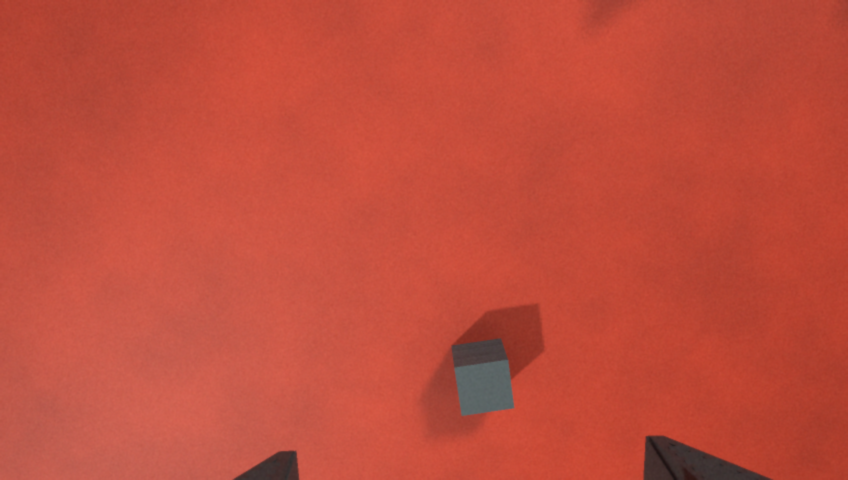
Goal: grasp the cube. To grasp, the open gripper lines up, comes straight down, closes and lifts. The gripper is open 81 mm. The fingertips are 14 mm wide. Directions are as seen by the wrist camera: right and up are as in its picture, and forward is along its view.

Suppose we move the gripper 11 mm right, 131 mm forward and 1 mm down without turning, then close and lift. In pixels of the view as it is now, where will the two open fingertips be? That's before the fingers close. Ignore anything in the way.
[382, 370] and [566, 362]

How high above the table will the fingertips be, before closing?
8 mm

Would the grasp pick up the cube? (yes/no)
yes
